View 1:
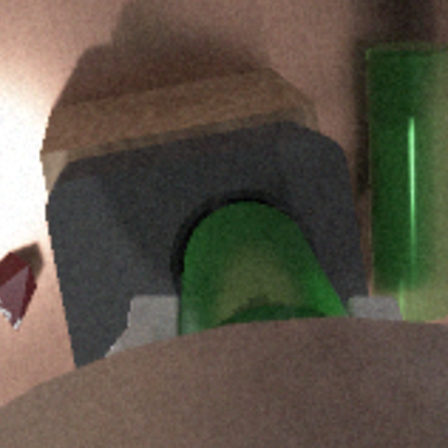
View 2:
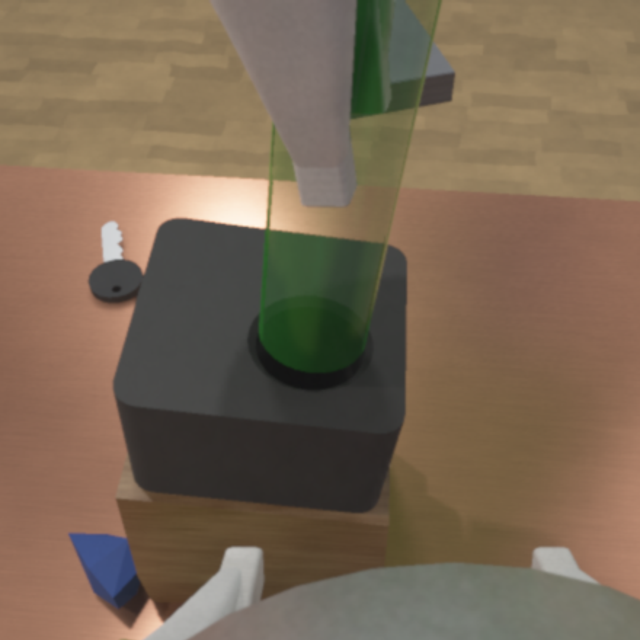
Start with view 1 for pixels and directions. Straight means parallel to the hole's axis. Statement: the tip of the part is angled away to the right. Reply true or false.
true

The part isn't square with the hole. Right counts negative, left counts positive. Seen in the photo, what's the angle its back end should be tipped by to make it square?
-4.4°

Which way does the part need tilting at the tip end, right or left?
Left
